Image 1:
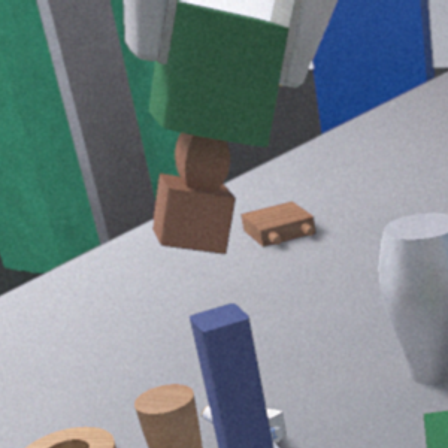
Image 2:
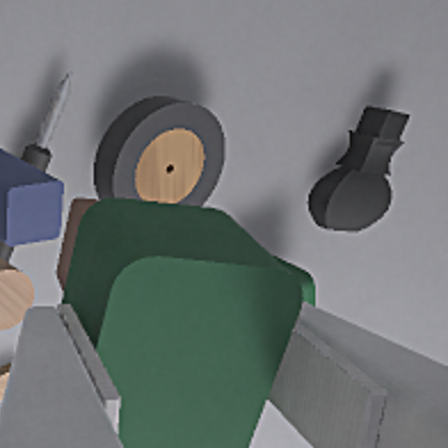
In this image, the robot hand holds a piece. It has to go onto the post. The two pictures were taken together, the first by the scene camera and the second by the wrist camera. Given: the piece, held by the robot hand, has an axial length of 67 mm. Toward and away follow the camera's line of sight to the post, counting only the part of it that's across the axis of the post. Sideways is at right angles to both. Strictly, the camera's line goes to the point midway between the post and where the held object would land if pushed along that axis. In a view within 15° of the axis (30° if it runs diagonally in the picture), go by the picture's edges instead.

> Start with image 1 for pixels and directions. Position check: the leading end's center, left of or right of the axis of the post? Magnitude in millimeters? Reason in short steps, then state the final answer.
Leading end at (188, 241), post at (218, 316)
Gap along the axis ≈ 27.1 mm
Pushed straight on, it lands at (205, 321)
Its miss has a component of 13.6 px left
Scale that way ≈ 3.08 px/mm
Offset = 13.6 / 3.08 = 4.4 mm
=> left, 4.4 mm
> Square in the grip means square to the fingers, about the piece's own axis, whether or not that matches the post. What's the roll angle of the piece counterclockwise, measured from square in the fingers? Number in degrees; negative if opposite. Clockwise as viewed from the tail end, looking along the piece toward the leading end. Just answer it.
-8
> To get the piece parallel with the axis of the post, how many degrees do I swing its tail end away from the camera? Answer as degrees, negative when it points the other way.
-4
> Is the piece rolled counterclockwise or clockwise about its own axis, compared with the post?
clockwise
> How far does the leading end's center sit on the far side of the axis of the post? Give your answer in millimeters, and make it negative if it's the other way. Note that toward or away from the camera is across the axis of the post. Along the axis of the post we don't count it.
-1.8
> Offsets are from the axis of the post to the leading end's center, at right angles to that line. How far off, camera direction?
1.8 mm too close to the camera.
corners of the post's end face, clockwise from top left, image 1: (187, 315), (233, 302), (251, 317), (203, 332)
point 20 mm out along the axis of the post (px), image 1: (206, 258)
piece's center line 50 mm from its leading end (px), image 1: (215, 74)
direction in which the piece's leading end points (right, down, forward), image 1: [-0.21, 0.90, 0.39]
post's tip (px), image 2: (34, 213)
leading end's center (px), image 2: (105, 242)
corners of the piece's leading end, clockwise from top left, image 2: (72, 196), (158, 205), (137, 286), (54, 277)
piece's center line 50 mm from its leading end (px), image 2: (157, 332)
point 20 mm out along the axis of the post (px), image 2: (72, 238)
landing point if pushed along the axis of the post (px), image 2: (50, 209)
